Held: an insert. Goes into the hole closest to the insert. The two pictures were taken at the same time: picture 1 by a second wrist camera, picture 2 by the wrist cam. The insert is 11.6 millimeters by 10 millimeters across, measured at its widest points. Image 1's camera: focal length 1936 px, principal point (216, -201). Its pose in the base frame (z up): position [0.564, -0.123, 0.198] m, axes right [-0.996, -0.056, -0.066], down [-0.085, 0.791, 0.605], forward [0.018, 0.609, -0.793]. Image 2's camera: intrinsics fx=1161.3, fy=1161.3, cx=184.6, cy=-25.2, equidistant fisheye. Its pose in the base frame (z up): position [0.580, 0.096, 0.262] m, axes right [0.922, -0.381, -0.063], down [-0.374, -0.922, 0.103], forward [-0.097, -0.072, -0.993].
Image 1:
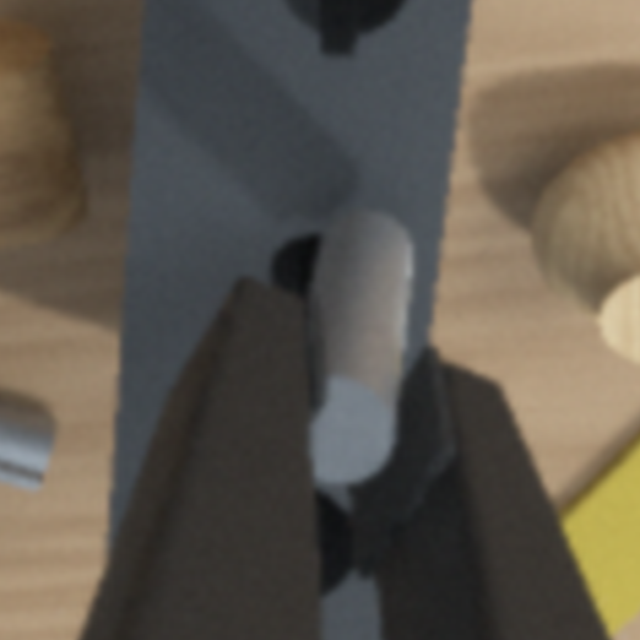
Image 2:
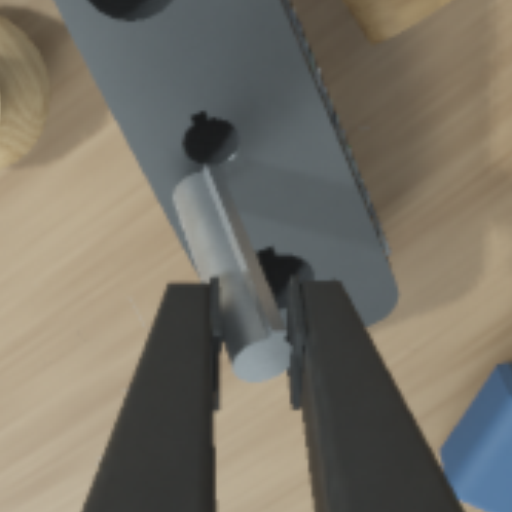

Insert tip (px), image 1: (366, 253)
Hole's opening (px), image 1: (314, 275)
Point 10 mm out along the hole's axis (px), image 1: (314, 324)
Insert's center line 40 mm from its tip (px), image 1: (337, 422)
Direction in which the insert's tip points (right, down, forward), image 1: [0.14, -0.15, 0.98]
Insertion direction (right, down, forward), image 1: [0.04, -0.30, 0.95]
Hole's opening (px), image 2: (211, 142)
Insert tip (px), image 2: (200, 193)
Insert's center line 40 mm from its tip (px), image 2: (261, 354)
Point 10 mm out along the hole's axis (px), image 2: (216, 173)
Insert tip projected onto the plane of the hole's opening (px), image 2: (197, 178)
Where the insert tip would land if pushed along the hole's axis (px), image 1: (365, 230)

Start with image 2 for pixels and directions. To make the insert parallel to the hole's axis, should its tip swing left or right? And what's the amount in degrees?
Right, 8.3°

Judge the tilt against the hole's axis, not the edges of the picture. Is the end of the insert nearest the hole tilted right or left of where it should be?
left

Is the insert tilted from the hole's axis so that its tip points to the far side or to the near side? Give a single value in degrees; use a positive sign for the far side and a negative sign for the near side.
-6.9

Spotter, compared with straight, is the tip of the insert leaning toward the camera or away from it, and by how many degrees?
Toward the camera, 6.9°

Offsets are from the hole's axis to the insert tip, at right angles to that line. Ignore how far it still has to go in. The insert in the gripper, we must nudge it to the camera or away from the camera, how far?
To the camera, 7 mm.

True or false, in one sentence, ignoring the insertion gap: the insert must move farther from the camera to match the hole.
False, it must not move farther from the camera.

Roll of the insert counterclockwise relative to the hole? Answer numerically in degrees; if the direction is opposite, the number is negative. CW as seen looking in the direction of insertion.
-41.7

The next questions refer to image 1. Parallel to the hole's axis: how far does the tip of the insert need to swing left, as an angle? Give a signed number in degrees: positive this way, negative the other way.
5.2

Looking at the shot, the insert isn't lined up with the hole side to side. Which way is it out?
Right

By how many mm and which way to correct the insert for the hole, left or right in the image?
6 mm left
